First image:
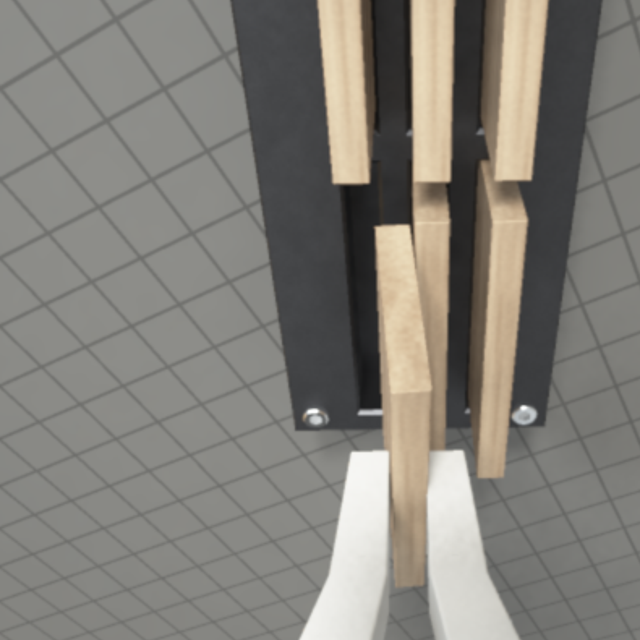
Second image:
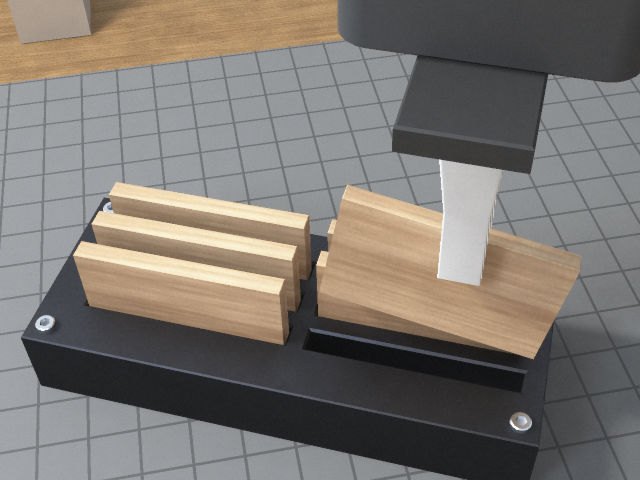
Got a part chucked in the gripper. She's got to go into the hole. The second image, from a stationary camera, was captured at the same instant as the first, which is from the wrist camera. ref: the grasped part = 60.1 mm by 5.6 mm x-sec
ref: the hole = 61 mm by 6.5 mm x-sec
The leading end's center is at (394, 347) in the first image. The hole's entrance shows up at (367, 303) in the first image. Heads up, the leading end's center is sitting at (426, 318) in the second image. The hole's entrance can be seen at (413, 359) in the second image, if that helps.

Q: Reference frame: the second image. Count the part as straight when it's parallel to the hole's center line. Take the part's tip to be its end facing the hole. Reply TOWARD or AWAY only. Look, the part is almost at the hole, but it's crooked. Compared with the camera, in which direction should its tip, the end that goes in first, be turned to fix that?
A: AWAY
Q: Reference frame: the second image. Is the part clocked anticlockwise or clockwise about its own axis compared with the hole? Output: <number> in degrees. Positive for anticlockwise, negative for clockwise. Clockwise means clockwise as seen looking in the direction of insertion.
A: 0
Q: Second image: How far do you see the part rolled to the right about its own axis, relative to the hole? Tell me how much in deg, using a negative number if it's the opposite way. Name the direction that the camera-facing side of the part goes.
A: 0
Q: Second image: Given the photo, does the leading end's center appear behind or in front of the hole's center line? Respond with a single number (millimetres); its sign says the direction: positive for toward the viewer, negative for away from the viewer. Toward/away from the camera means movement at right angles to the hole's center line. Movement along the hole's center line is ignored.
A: -5.3
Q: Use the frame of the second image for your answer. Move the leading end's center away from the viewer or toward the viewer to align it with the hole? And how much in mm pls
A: toward, 5.3 mm
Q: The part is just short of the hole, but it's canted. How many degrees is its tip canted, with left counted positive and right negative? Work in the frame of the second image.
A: +10°
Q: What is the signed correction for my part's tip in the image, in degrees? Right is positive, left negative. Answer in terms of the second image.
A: 10°
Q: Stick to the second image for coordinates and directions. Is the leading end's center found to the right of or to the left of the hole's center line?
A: right
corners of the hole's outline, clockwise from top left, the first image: (341, 164), (377, 164), (388, 412), (360, 412)
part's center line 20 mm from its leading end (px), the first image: (402, 430)
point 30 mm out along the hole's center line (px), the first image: (362, 400)
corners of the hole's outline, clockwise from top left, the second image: (310, 330), (525, 372), (522, 391), (304, 347)
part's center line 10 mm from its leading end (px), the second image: (436, 294)
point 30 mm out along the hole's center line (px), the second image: (419, 290)
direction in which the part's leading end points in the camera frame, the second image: [-0.16, 0.69, 0.70]
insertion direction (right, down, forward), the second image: [0.02, 0.68, 0.73]
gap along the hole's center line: 12.4 mm
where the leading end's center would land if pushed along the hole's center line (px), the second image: (424, 345)
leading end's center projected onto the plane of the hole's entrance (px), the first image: (394, 310)
